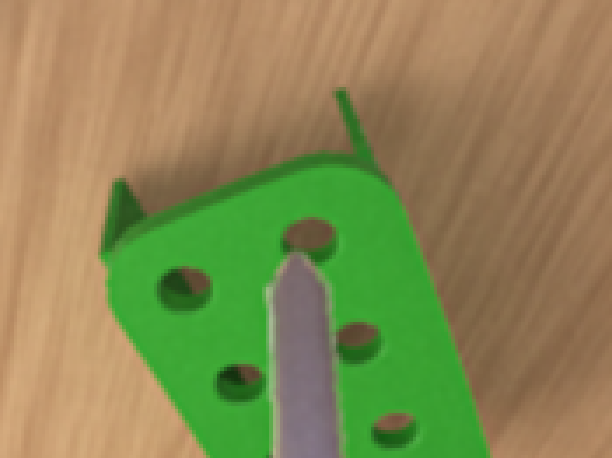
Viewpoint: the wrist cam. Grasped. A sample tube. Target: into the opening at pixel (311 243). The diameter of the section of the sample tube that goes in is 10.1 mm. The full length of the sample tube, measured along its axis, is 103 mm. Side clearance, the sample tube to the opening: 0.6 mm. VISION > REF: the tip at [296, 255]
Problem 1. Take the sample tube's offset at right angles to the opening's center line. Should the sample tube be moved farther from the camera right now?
Yes
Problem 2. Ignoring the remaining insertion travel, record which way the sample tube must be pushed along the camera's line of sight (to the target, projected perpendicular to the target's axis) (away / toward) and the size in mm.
Away, 11.8 mm
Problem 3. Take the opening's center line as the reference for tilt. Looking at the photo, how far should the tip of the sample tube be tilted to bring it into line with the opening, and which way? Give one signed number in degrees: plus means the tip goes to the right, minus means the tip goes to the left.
-3.2°
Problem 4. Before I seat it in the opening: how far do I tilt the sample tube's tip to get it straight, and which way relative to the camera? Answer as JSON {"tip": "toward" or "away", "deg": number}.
{"tip": "away", "deg": 10.4}
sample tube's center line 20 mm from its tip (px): [302, 337]
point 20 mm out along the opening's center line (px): [321, 294]
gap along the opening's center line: 25.0 mm
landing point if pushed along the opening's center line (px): [286, 194]
